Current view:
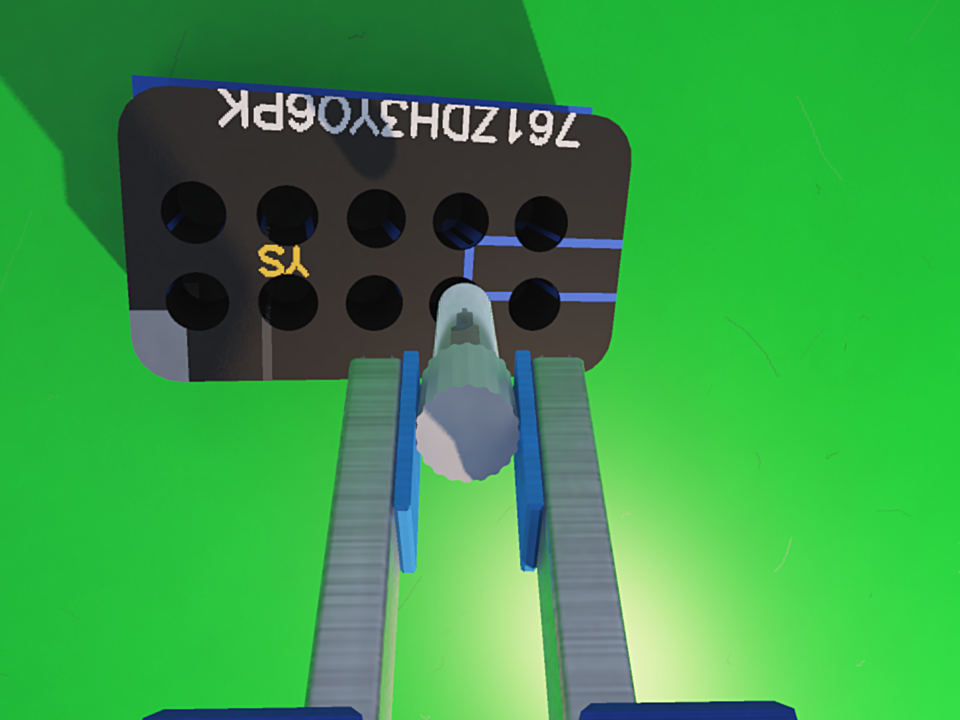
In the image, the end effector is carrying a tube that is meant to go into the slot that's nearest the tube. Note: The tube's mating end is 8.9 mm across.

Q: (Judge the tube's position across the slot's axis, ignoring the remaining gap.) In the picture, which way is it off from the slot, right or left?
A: left
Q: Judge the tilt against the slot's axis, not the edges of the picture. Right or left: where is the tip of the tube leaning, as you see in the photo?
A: right
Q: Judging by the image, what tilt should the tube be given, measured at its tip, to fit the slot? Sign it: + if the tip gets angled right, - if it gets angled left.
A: -12°
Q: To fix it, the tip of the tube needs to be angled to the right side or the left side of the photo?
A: It needs to be angled to the left side.
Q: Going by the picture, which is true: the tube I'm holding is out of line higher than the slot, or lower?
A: higher
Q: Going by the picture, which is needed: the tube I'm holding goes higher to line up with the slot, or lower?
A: lower
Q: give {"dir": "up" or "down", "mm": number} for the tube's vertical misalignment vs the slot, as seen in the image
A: {"dir": "up", "mm": 3.7}
